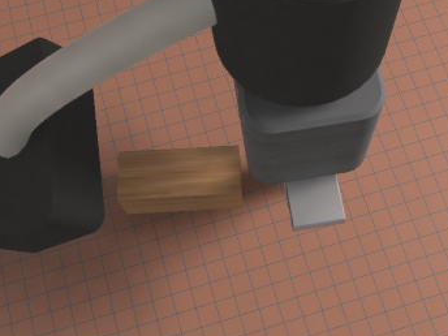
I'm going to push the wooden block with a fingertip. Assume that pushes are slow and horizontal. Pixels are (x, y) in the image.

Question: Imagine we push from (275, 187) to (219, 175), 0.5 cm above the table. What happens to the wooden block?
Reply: It slides, and turns counterclockwise by about 5° (seen from above).
